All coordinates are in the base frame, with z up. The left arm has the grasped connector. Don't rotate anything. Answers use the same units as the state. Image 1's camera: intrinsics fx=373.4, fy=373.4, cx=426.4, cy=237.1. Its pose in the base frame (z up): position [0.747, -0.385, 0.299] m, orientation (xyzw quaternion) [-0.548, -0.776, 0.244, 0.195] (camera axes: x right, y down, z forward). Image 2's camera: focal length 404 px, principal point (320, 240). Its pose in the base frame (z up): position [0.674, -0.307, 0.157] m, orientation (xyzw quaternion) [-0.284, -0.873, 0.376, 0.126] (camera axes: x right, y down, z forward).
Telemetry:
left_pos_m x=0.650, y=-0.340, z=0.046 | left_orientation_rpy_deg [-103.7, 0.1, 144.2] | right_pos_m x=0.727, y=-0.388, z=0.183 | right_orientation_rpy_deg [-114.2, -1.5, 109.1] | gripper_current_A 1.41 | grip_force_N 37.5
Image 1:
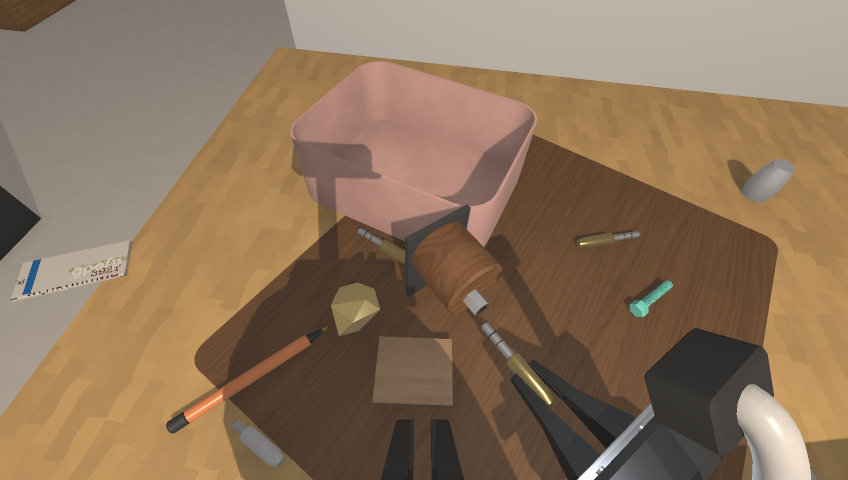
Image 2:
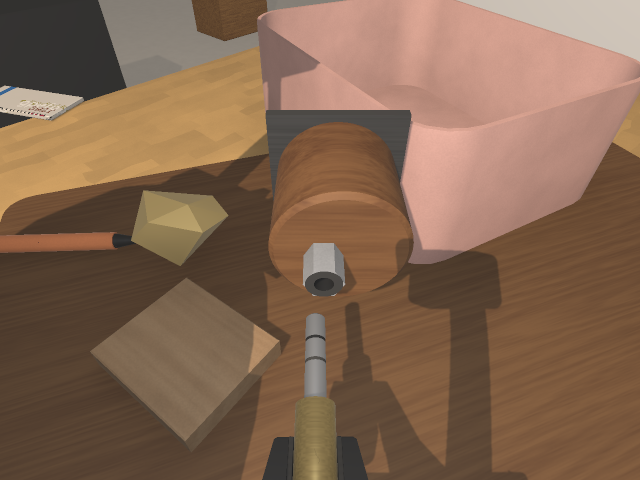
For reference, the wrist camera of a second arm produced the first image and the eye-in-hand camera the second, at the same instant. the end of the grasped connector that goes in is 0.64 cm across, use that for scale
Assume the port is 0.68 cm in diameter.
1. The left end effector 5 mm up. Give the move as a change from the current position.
x=0.000, y=0.000, z=0.005
